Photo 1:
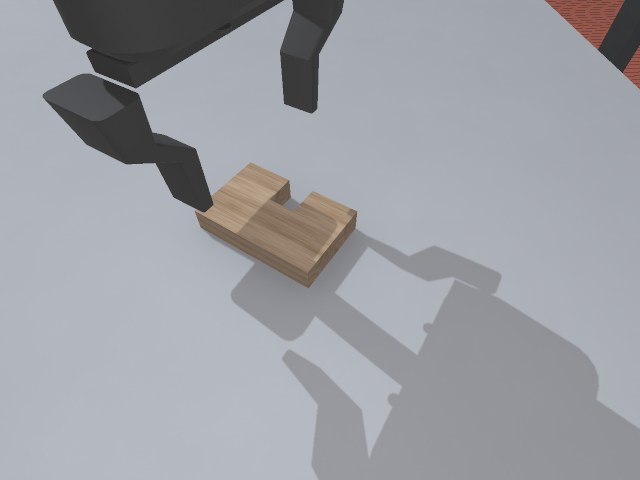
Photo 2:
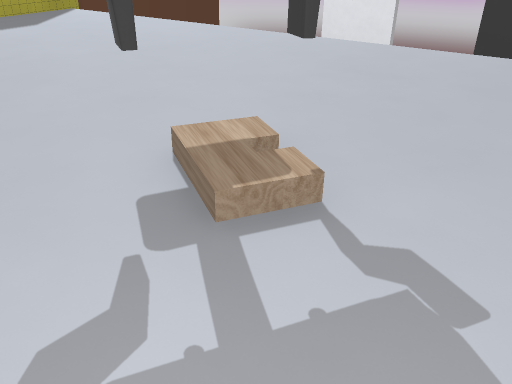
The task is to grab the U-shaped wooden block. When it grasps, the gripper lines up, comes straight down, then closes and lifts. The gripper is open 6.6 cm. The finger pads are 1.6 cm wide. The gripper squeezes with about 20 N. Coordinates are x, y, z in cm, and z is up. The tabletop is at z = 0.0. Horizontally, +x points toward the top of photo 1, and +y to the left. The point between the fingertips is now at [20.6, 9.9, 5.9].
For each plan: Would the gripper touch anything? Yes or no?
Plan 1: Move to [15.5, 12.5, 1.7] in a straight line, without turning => No
